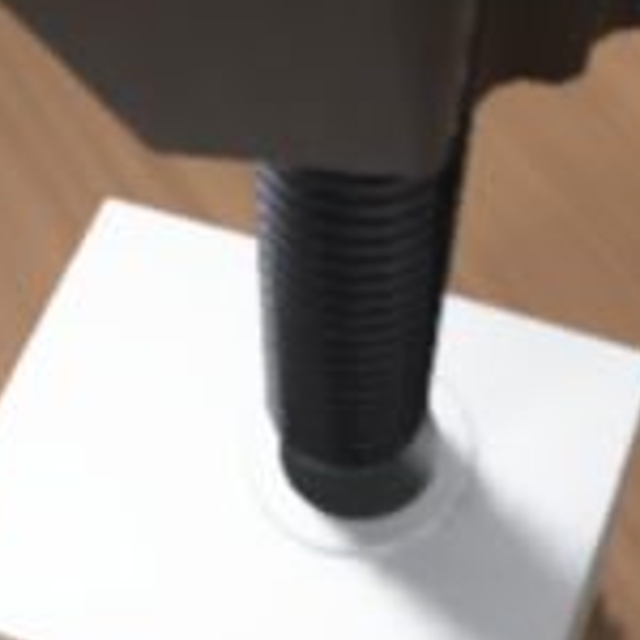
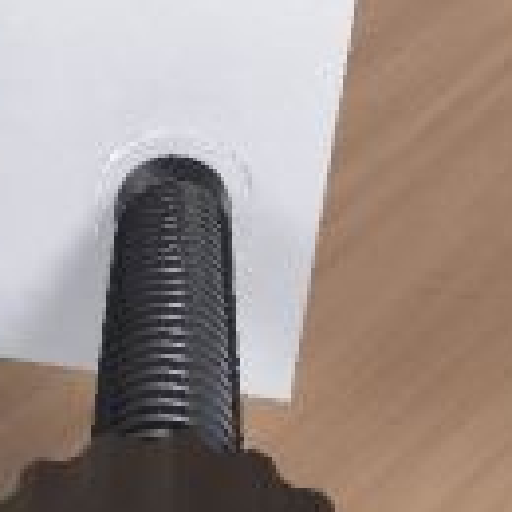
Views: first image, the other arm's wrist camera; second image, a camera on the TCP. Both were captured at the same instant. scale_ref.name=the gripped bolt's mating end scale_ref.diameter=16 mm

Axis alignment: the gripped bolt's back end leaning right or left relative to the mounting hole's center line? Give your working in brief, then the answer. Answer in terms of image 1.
Tip at x=346, y=402
30 mm back along its center line: x=355, y=233
If it were straight, that would be at x=327, y=224
The difference has a component of 26.2 px right
At about 12.65 px/mm, that's 26.2 / 12.65 = 2.1 mm
Its back end leans asin(2.1 / 30) = 4° that way, so its tip points left
Answer: Right

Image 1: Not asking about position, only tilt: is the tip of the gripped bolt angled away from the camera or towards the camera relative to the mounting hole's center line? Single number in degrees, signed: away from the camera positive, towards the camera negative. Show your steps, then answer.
Tip at x=346, y=402
30 mm back along its center line: x=355, y=233
If it were straight, that would be at x=327, y=224
The difference has a component of 11.3 px towards the camera
At about 10.36 px/mm, that's 11.3 / 10.36 = 1.1 mm
Its back end leans asin(1.1 / 30) = 2° that way, so its tip points away from the camera
Answer: 2
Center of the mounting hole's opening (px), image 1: x=359, y=445
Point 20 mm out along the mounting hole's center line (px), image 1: x=349, y=345
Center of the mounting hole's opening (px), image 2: x=173, y=212
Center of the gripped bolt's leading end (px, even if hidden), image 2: x=173, y=232
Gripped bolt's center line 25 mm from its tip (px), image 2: x=170, y=335
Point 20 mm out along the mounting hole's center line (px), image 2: x=173, y=274
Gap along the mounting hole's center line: 8.8 mm
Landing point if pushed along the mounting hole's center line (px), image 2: x=173, y=206
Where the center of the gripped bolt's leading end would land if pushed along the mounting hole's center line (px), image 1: x=351, y=443
